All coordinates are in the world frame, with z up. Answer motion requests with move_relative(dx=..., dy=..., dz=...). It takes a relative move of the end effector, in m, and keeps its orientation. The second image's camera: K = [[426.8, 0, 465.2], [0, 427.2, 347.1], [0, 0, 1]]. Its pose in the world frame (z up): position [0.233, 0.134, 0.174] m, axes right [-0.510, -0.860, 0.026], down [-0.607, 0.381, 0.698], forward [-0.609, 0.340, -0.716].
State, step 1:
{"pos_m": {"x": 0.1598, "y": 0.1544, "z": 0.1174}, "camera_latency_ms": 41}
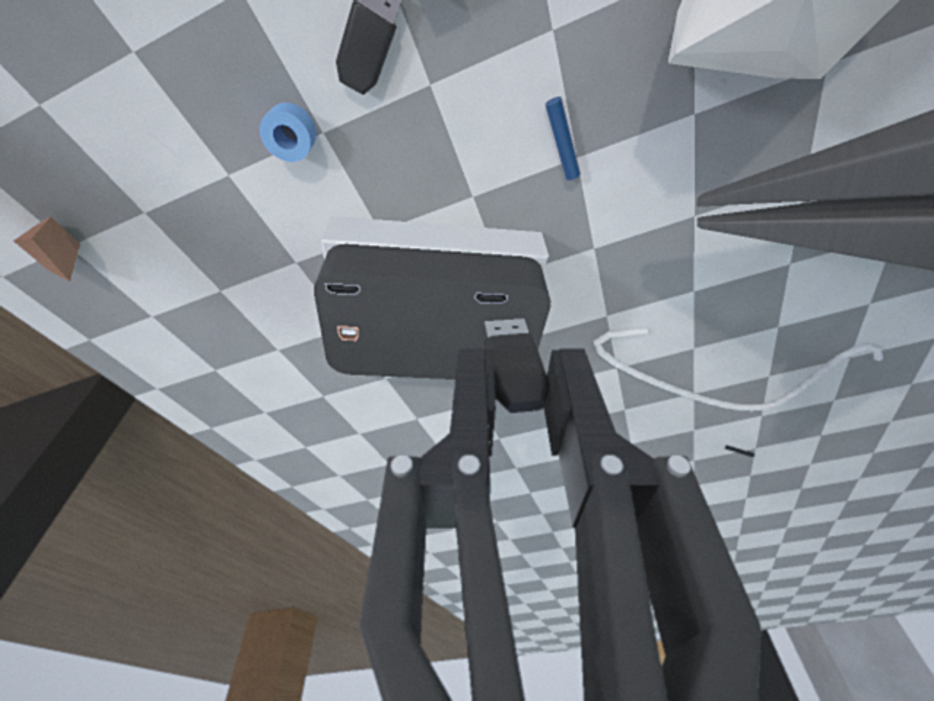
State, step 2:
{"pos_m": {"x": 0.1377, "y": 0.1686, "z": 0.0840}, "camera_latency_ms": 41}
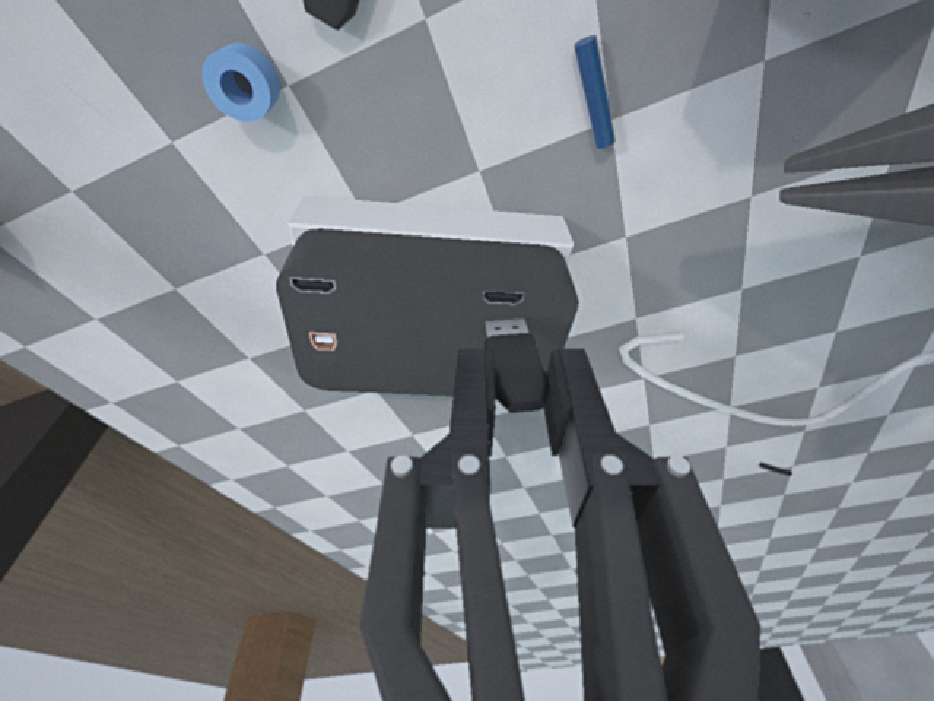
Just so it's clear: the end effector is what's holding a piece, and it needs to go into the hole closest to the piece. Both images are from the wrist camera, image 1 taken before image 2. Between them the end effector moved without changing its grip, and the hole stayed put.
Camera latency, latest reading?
41 ms
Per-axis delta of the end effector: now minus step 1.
{"x": -0.0221, "y": 0.0142, "z": -0.0334}
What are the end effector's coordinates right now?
{"x": 0.1377, "y": 0.1686, "z": 0.0840}
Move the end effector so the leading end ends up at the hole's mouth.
move_relative(dx=0.0037, dy=-0.0025, dz=-0.0097)
